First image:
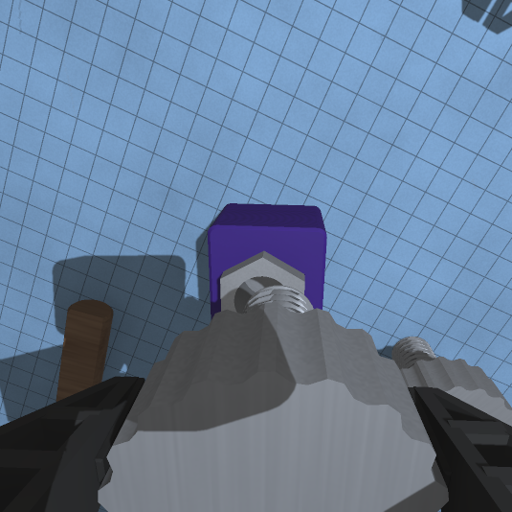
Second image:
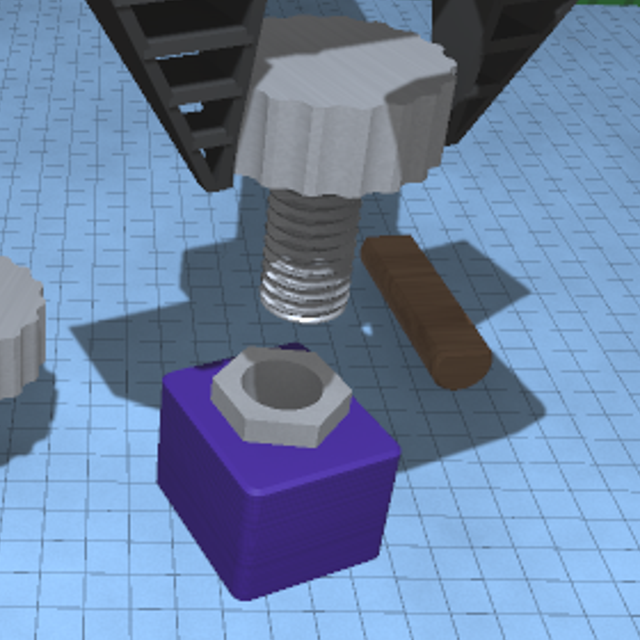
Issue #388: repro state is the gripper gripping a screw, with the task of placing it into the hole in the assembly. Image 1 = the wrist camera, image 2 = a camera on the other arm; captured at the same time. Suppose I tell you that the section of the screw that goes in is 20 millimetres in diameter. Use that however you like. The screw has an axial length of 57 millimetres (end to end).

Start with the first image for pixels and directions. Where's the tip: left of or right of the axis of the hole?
Right

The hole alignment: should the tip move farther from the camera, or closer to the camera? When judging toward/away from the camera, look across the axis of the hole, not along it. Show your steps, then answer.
The first image: tip at (278, 316), hole at (262, 302)
The second image: tip at (302, 300), hole at (282, 384)
Let g be the gap along the axis, d the offset away from the first image's camera, and s the offset to the right in the first image
s ≈ 5.6 mm
In the first image it looks 3.1 mm out along the axis: 0.45 g + 0.89 d - 0.04 s = 3.1
In the second image it looks 19.0 mm out along the axis: 0.8 g + 0.52 d - 0.29 s = 19.0
Solving: g = 34.8 mm, d = -13.9 mm
Final answer: Farther

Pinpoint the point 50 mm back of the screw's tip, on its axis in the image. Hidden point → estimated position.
(273, 475)

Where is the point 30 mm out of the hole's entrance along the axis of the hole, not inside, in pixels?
(254, 348)

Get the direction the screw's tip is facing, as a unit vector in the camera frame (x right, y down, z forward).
[0.01, -0.34, 0.94]

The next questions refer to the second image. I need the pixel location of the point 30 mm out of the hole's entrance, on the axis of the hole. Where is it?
(296, 283)

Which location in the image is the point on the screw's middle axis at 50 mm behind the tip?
(327, 90)

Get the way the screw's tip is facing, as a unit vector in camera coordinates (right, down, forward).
[-0.02, 0.83, 0.55]

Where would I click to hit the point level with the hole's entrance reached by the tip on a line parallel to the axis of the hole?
(285, 423)

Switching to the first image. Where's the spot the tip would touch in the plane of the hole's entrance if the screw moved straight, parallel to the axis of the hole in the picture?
(282, 268)

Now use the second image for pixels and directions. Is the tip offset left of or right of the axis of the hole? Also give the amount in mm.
Right, 2.1 mm

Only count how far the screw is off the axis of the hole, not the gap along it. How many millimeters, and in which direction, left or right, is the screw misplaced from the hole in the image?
2.1 mm, right
